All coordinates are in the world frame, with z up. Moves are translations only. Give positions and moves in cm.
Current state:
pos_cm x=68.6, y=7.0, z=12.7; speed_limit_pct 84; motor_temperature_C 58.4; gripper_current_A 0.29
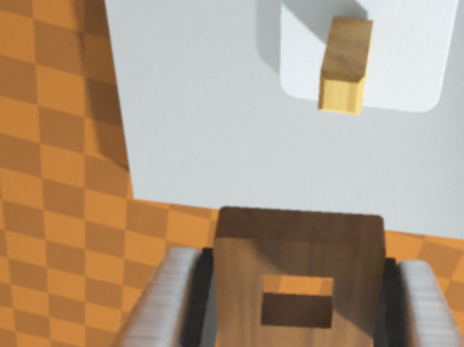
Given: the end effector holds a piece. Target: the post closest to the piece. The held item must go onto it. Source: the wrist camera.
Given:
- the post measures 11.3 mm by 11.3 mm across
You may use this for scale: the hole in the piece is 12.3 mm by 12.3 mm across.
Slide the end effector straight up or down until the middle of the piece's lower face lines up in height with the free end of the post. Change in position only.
x=0.0, y=0.0, z=-7.3

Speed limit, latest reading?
84%
